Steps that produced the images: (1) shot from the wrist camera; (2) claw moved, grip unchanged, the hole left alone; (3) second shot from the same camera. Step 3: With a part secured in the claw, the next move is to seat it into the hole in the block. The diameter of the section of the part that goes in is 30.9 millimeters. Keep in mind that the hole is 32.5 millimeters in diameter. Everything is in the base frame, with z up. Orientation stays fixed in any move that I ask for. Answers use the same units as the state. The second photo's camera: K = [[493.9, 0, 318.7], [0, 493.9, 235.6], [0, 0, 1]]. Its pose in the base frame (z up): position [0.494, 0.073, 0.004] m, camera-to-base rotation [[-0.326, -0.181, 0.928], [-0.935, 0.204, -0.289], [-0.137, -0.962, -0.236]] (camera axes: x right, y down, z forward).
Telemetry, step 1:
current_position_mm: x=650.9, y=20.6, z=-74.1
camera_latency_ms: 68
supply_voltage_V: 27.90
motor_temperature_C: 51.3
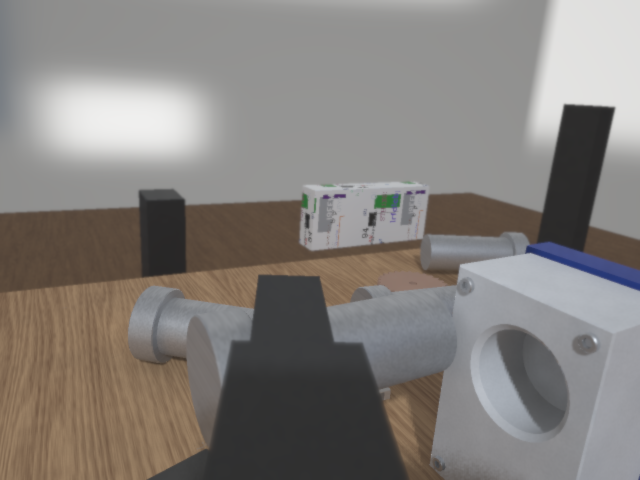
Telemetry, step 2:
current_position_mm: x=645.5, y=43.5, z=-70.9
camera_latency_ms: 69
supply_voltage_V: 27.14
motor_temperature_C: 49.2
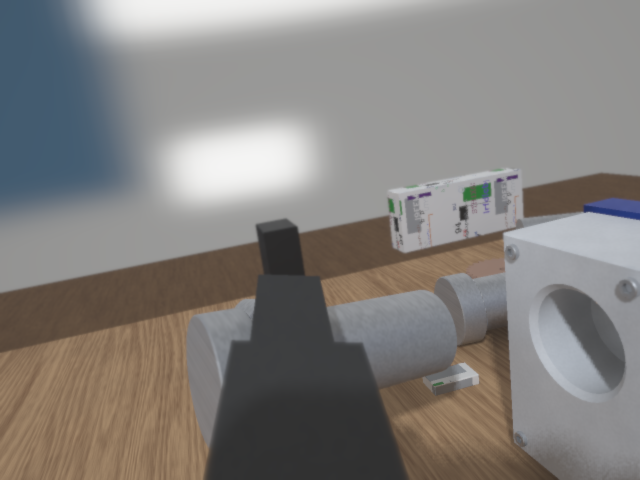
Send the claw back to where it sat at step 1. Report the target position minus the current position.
x=5.4, y=-22.9, z=-3.2
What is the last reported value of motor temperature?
49.2 C
